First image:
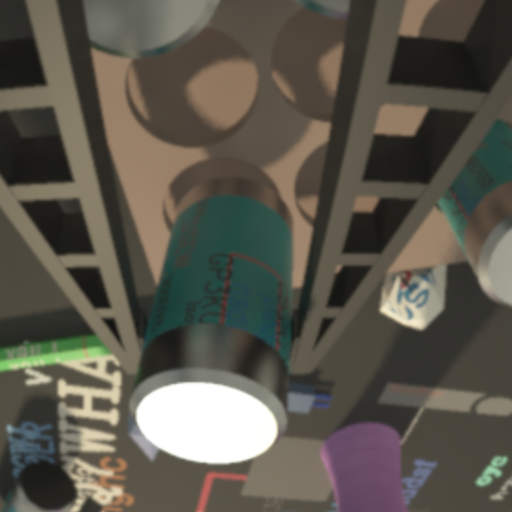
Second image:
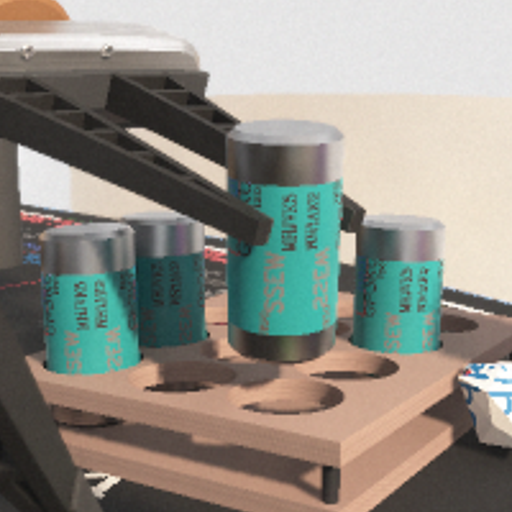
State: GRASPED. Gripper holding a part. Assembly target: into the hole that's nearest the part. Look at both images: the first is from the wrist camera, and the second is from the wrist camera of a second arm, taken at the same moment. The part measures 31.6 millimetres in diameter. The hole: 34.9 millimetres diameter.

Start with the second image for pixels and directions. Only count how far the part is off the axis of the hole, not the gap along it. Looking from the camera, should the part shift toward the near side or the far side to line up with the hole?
Near side
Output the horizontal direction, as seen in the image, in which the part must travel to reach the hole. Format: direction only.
right
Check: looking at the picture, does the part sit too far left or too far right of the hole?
Too far left
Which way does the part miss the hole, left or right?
left
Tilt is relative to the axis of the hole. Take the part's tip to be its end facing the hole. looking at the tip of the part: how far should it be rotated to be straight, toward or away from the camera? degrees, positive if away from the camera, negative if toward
-8.7°
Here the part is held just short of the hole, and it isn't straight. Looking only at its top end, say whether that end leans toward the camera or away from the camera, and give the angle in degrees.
Toward the camera, 8.7°
